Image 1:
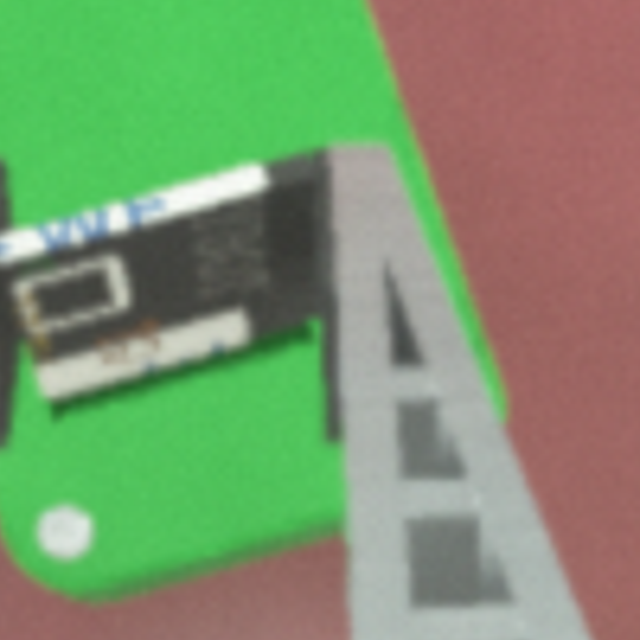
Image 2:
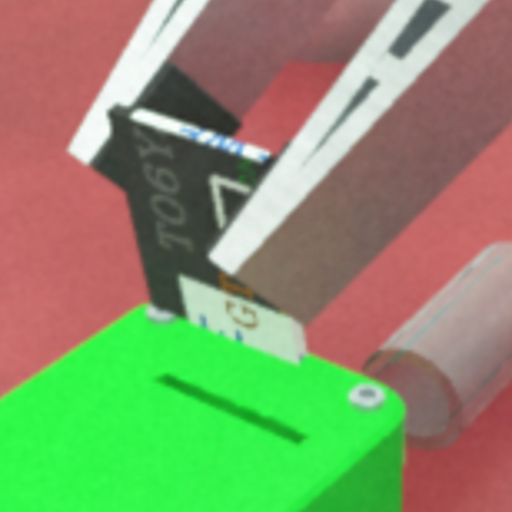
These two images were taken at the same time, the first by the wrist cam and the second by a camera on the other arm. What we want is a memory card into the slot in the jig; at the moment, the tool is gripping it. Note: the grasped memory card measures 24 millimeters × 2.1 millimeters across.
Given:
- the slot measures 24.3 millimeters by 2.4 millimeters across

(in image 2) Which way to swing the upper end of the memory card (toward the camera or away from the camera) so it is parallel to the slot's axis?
Away

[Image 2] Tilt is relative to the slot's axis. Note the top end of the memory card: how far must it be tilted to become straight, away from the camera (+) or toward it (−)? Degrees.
7°

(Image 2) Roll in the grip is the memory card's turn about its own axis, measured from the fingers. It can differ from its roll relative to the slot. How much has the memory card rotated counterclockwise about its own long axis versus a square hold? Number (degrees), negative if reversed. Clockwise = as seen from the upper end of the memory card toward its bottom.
16

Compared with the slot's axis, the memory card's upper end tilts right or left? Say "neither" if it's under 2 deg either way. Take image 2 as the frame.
Left

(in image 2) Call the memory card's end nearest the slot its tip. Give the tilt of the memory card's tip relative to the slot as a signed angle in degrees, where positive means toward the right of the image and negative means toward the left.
+7°

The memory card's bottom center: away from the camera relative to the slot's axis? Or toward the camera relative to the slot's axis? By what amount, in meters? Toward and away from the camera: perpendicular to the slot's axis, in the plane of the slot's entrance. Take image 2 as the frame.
Away, 0.0001 m

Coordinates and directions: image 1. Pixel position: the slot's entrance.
(182, 368)

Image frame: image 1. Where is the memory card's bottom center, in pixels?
(180, 349)

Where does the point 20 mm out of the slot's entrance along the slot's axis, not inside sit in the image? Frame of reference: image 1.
(176, 333)

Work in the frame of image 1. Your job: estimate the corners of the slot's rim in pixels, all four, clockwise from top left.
(47, 393), (309, 316), (317, 341), (55, 419)

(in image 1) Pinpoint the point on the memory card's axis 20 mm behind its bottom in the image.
(164, 265)

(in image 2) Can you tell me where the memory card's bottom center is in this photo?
(227, 331)

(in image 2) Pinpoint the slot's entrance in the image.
(230, 406)

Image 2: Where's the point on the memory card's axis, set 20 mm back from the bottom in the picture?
(203, 210)

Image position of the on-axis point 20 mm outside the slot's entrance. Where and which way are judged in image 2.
(226, 279)

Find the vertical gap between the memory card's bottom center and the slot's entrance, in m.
0.0120 m

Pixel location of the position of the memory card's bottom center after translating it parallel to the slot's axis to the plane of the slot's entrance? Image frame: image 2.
(230, 405)

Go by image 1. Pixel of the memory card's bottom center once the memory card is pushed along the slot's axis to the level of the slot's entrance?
(183, 369)

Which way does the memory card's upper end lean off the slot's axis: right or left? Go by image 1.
Left

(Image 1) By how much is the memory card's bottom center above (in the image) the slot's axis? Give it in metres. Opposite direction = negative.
0.0000
